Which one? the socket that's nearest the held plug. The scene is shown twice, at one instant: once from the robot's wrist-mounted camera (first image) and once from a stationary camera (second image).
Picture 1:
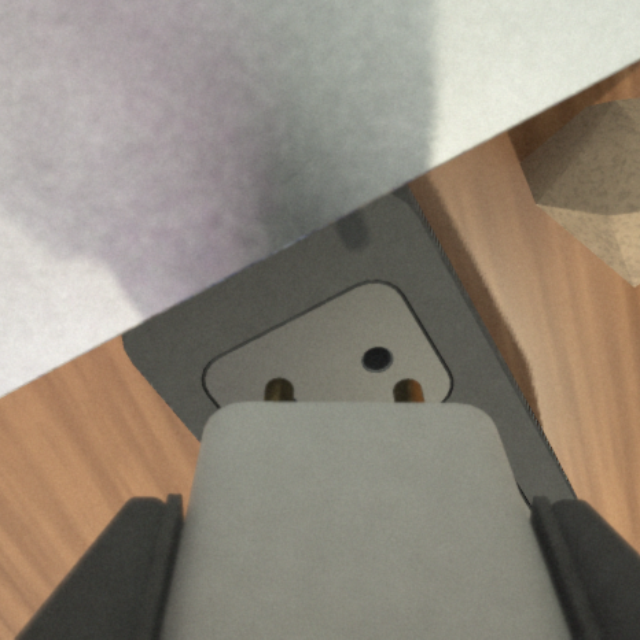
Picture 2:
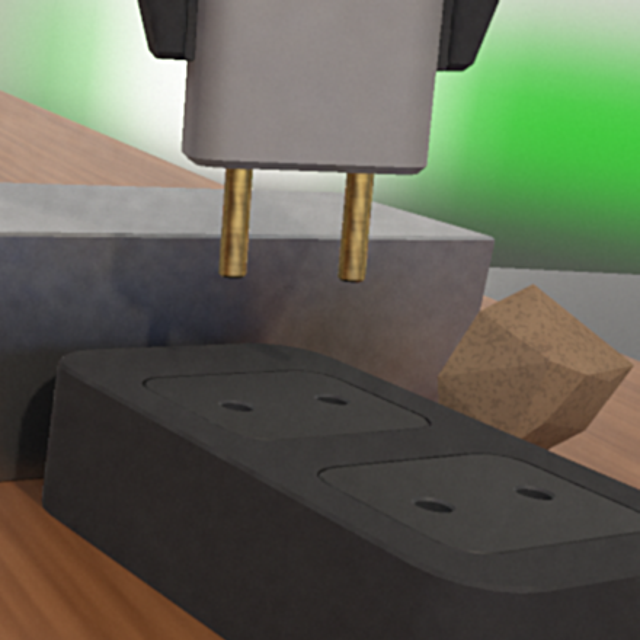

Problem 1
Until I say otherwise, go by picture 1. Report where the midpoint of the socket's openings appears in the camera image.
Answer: [329, 383]

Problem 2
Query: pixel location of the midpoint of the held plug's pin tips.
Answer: [343, 388]

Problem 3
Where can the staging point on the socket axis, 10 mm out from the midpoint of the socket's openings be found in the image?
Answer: [335, 421]

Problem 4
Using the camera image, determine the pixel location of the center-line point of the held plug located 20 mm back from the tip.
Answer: [349, 482]

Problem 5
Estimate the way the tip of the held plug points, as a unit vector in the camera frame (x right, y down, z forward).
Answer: [0.00, -0.39, 0.92]

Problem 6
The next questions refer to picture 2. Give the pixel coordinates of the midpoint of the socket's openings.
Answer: [286, 402]

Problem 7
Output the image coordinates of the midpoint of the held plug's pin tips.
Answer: [291, 279]

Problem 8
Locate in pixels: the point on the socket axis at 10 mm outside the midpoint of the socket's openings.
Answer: [296, 339]

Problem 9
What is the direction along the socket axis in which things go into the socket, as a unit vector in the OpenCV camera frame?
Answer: [-0.12, 0.94, 0.31]

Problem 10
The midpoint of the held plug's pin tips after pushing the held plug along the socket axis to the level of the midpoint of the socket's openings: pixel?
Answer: [274, 380]

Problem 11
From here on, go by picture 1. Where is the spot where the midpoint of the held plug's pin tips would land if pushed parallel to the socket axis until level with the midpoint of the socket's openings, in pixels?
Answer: [331, 325]

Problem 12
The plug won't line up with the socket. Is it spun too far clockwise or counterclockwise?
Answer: It's spun 30° too far clockwise.

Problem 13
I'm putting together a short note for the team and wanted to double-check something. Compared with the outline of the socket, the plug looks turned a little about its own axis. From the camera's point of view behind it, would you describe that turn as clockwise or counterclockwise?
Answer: Clockwise

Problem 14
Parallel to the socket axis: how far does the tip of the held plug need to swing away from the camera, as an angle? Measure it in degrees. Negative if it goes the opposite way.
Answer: -4

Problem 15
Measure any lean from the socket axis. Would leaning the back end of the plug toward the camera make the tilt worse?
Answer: Yes

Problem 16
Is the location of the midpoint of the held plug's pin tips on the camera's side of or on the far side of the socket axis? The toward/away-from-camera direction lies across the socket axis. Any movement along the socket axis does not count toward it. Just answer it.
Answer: camera's side

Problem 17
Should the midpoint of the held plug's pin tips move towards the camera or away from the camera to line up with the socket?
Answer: away

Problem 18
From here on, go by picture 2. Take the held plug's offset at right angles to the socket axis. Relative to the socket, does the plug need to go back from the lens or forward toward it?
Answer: Forward toward the lens, 12.0 mm.
